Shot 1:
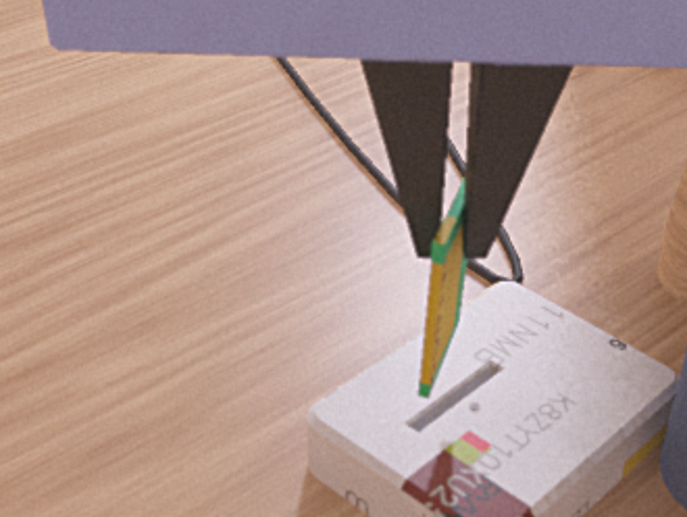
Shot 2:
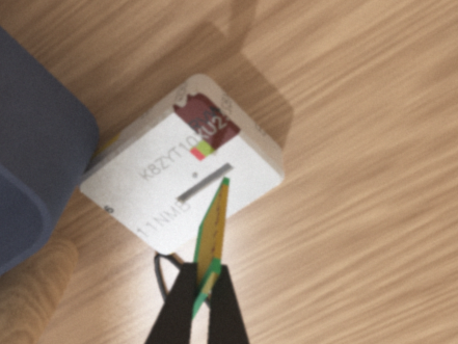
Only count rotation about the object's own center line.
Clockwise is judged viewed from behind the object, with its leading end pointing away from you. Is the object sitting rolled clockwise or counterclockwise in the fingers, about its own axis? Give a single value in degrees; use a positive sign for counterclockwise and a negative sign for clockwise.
-16.2
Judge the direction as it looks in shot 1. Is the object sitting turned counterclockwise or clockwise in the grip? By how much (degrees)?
Clockwise, 16.2°
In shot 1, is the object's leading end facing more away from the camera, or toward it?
Away
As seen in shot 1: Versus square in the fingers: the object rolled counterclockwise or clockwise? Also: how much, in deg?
Clockwise, 16.2°
